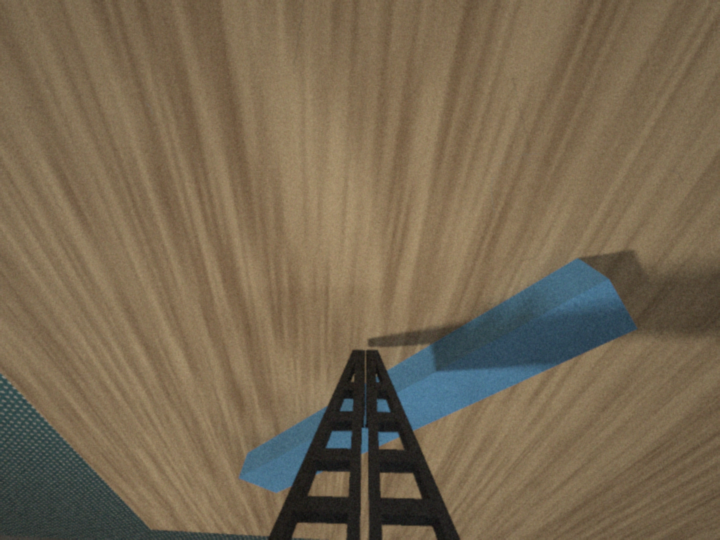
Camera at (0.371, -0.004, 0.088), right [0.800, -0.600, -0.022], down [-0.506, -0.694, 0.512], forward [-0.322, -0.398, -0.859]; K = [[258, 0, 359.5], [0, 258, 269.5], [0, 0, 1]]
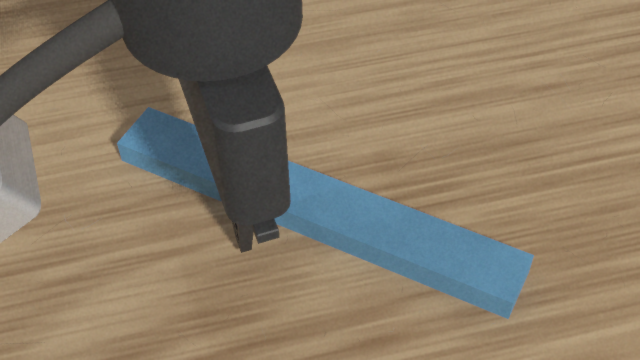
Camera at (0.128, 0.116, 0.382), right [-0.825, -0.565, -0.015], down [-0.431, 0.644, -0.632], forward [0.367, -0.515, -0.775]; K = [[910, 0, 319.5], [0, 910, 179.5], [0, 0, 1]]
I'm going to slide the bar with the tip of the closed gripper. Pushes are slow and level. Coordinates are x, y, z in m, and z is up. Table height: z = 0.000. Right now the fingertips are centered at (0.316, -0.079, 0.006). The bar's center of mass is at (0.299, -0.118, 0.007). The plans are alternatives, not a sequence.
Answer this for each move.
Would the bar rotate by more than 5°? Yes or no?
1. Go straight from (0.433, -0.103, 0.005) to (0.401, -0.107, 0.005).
No
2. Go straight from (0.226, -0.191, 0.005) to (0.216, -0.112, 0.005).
Yes
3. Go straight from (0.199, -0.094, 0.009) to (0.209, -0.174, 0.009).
Yes
